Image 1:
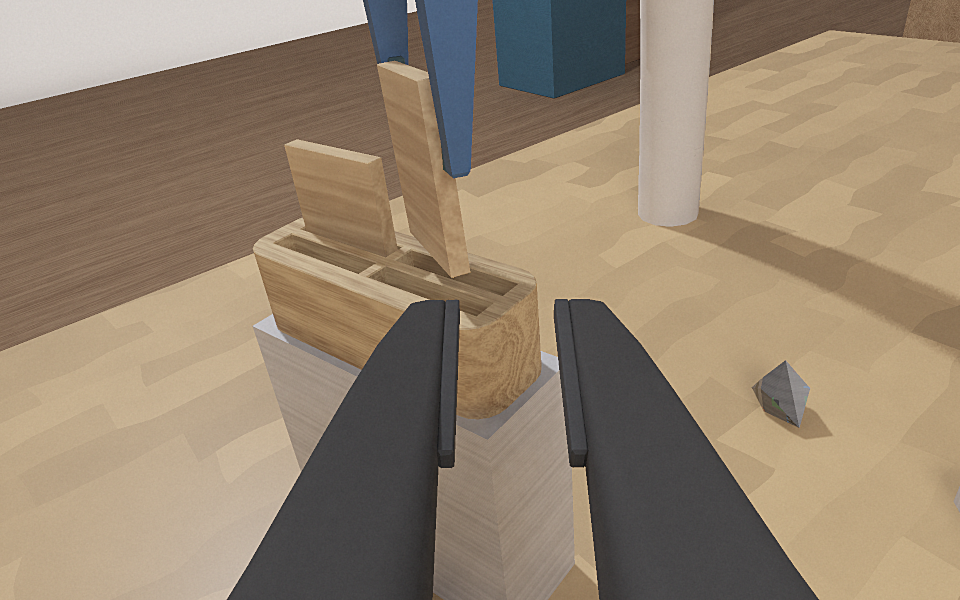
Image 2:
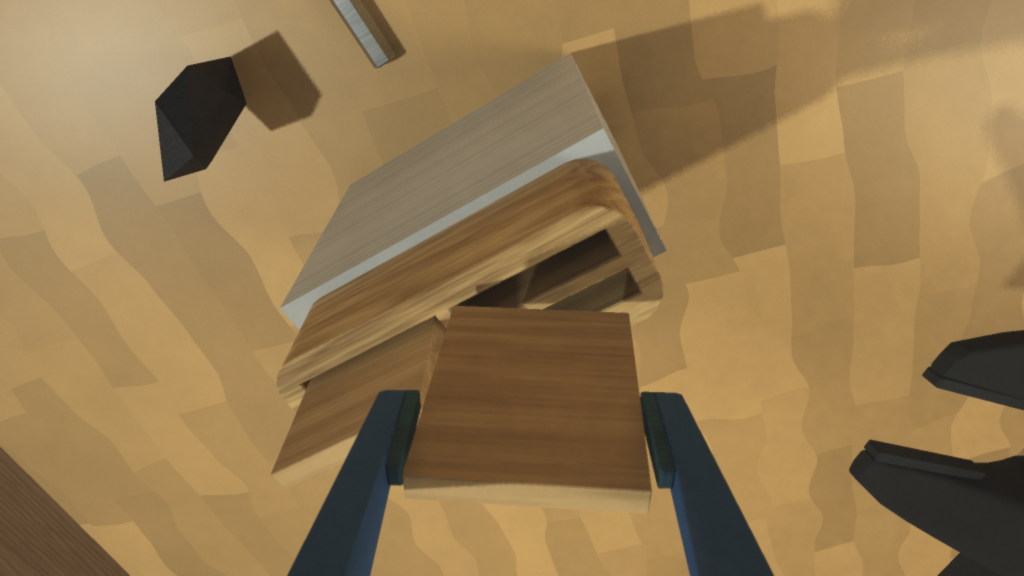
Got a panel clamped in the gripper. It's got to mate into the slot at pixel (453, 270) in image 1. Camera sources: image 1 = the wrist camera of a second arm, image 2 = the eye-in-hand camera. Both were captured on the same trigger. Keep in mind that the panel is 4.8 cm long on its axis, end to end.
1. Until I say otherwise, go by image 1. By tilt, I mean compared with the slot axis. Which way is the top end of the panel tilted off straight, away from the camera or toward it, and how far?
Away from the camera, 5 degrees

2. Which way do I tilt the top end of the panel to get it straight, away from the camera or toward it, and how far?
Toward the camera, 5 degrees

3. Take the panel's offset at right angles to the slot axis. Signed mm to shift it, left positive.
-3.7 mm

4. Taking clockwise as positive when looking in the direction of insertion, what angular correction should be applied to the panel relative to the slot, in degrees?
-30°

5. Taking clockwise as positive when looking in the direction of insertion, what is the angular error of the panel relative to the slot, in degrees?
30°

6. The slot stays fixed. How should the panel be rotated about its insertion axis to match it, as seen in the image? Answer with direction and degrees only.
counterclockwise 30 degrees

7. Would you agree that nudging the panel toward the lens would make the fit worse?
Yes

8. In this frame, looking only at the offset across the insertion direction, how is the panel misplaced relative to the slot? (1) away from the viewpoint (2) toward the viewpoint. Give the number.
2

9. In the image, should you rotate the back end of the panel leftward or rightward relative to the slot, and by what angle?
Rightward, 2°

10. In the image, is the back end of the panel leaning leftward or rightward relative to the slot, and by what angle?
Leftward, 2°
